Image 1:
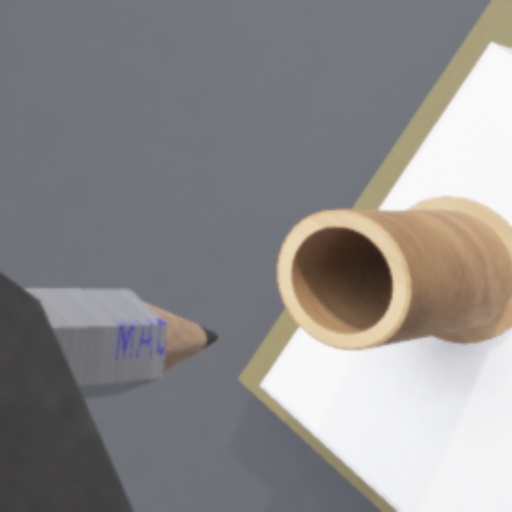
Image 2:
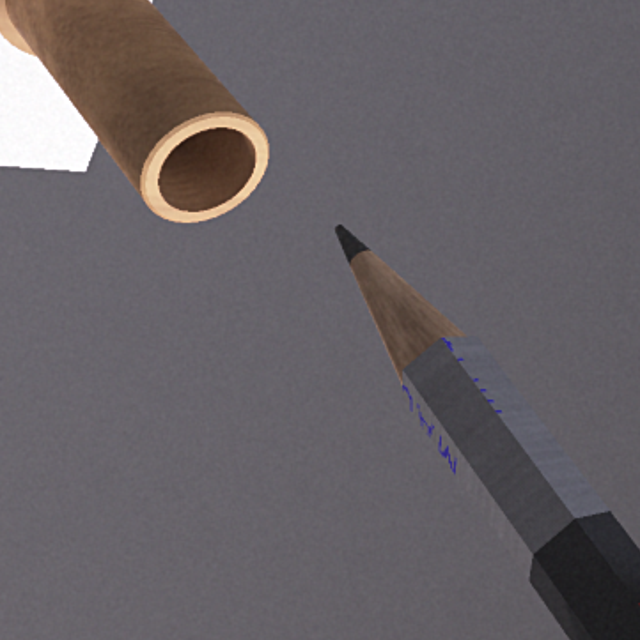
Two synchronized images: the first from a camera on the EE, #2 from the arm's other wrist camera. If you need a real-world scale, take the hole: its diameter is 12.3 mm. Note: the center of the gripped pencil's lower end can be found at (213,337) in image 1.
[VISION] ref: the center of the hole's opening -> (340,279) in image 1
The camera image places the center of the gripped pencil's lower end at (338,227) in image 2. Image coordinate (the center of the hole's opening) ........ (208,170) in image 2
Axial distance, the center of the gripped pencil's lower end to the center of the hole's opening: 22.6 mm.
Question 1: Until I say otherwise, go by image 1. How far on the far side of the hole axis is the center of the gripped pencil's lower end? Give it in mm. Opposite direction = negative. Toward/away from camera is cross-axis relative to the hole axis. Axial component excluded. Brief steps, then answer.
Image 1: leading end at (213,337), hole at (340,279)
Image 2: leading end at (338,227), hole at (208,170)
Let g be the gap along the axis, d the offset away from image 1's camera, and s the offset downward in image 1
s ≈ 4.3 mm
In image 1 it looks 14.2 mm out along the axis: 0.36 g + 0.93 d - 0.03 s = 14.2
In image 2 it looks 12.9 mm out along the axis: 0.7 g + 0.05 d - 0.72 s = 12.9
Solving: g = 22.4 mm, d = 6.7 mm
Answer: 6.7
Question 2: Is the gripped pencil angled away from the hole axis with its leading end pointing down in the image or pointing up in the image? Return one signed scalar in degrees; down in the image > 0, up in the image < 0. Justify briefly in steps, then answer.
Leading end at (213,337)
30 mm back along its center line: (86,343)
If it were straight, that would be at (70,358)
The difference has a component of 13.4 px up in the image
At about 11.66 px/mm, that's 13.4 / 11.66 = 1.1 mm
Its tail end leans asin(1.1 / 30) = 2° that way, so its leading end points down in the image
Answer: 2
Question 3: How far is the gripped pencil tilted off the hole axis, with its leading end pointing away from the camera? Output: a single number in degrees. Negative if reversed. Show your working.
Leading end at (213,337)
30 mm back along its center line: (86,343)
If it were straight, that would be at (70,358)
The difference has a component of 17.5 px closer to the camera
At about 9.38 px/mm, that's 17.5 / 9.38 = 1.9 mm
Its tail end leans asin(1.9 / 30) = 4° that way, so its leading end points farther from the camera
Answer: 4
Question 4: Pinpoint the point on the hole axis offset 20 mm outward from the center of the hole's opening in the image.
(271,286)
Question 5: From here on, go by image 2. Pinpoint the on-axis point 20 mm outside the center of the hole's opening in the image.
(289,270)
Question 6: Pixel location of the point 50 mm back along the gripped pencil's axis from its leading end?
(597,584)
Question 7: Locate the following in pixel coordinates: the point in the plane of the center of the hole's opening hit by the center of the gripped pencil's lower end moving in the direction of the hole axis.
(242,116)
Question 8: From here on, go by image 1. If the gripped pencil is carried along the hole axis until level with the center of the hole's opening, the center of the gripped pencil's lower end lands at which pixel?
(296,324)
